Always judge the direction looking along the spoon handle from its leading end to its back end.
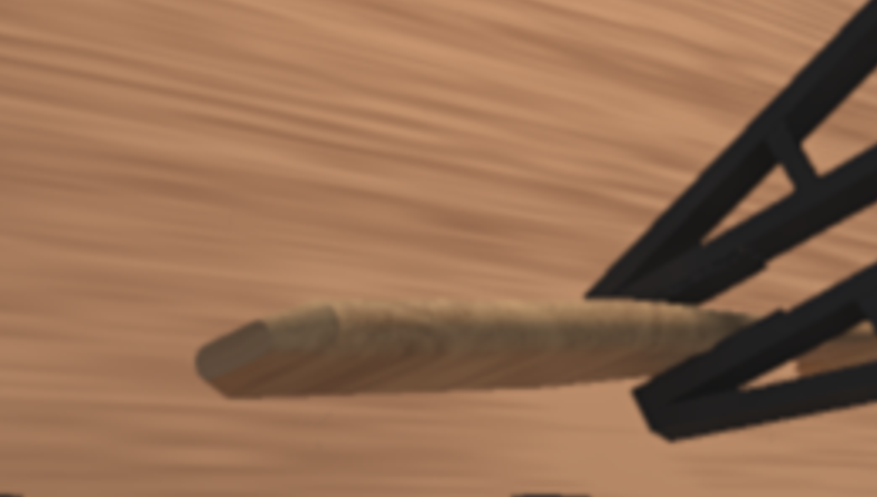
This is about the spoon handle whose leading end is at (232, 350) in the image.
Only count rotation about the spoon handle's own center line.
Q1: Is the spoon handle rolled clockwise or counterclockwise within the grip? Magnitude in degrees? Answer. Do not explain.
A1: 15.0° clockwise
